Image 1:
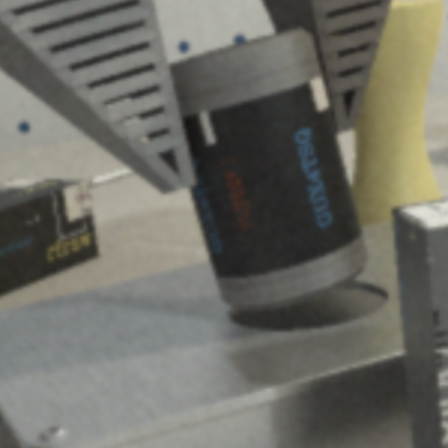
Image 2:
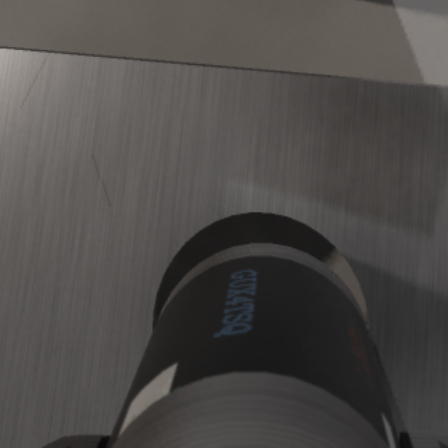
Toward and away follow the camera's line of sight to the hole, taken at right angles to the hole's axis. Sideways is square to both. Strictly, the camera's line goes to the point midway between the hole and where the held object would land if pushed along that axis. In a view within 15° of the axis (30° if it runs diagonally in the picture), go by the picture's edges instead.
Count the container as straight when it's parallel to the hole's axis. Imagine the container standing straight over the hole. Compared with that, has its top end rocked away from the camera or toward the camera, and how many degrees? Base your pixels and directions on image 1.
Away from the camera, 2.5 degrees.
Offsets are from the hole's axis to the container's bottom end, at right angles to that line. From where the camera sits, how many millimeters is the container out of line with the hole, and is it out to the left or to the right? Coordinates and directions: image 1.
2.0 mm, to the left
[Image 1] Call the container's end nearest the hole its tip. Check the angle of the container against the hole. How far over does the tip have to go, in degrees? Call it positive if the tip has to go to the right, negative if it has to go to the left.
-9.0°
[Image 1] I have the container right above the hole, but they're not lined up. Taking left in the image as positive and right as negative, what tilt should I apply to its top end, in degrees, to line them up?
-9.0°
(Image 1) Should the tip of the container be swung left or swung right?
It should be swung left.
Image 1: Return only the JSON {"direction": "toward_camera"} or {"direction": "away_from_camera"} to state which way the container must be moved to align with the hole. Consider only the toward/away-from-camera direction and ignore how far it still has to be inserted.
{"direction": "toward_camera"}
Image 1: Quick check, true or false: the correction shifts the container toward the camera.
True
